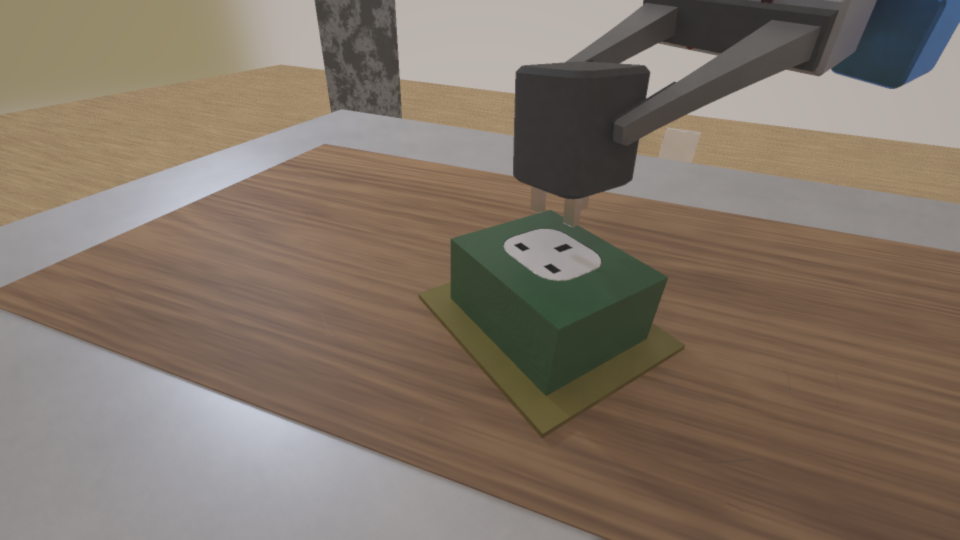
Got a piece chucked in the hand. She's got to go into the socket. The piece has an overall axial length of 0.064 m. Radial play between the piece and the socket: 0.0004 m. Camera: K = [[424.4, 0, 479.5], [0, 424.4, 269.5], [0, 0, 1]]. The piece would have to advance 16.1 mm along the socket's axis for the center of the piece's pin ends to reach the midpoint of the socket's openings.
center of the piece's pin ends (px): [568, 212]
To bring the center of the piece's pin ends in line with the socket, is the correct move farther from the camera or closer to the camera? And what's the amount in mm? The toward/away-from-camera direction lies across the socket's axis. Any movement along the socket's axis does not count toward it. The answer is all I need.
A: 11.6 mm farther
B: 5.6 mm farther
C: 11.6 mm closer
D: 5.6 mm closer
C
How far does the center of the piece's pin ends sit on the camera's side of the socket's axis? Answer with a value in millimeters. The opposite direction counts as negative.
-11.6
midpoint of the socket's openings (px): [551, 251]
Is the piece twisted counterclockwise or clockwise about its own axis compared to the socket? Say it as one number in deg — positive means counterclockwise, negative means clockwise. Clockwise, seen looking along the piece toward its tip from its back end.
+1
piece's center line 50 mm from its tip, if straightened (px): [586, 103]
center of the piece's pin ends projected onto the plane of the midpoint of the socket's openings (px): [562, 241]
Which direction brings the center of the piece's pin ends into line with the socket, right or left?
left
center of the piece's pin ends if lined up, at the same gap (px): [556, 222]
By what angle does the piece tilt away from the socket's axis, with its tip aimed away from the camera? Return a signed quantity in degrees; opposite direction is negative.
-4
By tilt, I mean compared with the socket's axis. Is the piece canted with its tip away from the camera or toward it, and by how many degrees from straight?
Tip toward the camera, 4°
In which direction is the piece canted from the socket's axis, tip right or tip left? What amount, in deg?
right, 4°
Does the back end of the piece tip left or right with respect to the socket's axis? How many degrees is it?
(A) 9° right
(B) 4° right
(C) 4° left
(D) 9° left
C
